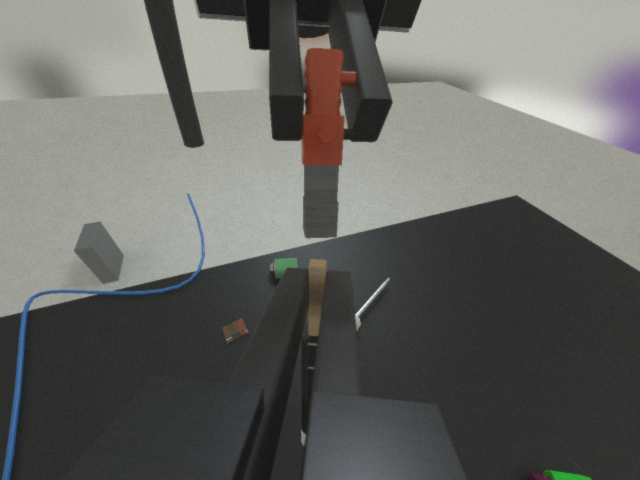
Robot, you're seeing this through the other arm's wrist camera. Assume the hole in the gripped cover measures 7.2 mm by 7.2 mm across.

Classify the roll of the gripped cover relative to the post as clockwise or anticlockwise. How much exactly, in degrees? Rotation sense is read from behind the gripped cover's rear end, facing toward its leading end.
Anticlockwise, 12°
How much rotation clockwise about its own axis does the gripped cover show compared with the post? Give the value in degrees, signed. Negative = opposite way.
-12
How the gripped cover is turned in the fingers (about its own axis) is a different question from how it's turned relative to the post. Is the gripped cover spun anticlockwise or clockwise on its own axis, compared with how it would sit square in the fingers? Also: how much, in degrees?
0°
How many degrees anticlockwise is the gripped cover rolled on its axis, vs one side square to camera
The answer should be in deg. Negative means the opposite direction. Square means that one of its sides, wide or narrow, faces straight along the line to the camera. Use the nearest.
8
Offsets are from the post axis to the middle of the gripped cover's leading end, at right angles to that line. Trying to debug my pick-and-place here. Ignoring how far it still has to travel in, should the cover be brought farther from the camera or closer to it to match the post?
Closer
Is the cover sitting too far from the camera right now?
Yes
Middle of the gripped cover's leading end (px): (319, 232)
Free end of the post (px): (317, 263)
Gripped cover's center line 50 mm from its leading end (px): (322, 95)
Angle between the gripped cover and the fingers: 47°
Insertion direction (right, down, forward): [-0.02, 0.93, 0.38]
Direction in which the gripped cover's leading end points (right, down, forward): [-0.02, 0.93, 0.38]
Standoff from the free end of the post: 11.3 mm
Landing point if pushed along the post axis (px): (318, 256)
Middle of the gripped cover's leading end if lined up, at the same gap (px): (318, 237)
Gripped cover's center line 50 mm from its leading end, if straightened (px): (322, 95)
